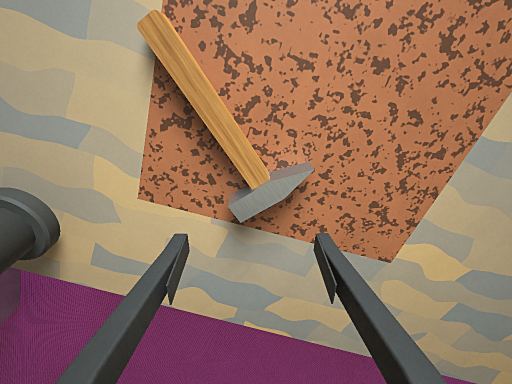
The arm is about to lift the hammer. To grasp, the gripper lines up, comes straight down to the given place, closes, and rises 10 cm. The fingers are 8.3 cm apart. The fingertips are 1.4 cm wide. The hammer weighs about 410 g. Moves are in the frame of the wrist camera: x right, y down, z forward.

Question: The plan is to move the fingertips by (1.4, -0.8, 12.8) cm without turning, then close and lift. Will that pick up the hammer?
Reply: No

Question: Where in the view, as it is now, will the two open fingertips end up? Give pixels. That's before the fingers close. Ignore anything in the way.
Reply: (229, 213) and (301, 213)
